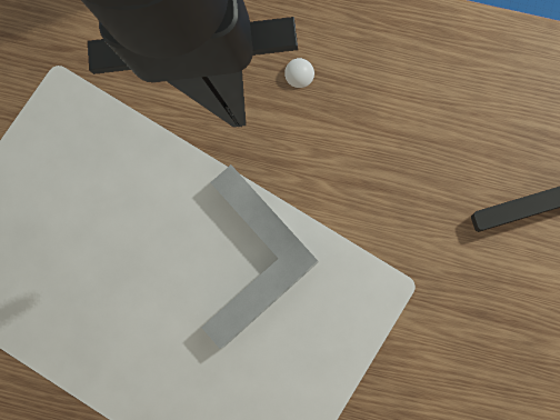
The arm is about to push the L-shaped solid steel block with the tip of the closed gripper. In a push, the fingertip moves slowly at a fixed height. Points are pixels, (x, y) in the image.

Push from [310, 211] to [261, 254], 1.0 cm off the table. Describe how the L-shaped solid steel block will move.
It slides along with almost no turn.
